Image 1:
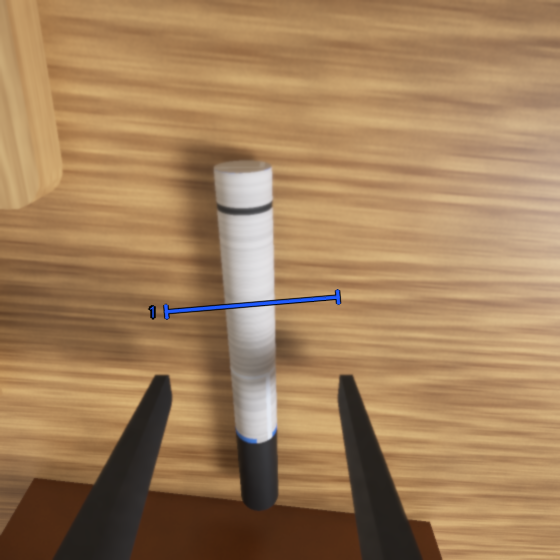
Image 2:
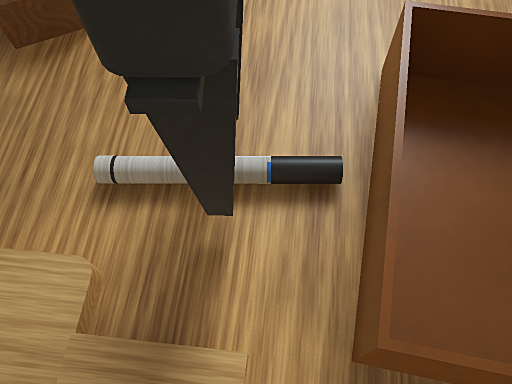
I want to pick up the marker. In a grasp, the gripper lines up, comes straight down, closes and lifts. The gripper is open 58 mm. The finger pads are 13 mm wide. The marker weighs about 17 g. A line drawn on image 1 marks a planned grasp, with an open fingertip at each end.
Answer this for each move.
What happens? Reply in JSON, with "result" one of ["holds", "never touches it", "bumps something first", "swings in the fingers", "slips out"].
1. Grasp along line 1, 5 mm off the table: {"result": "holds"}
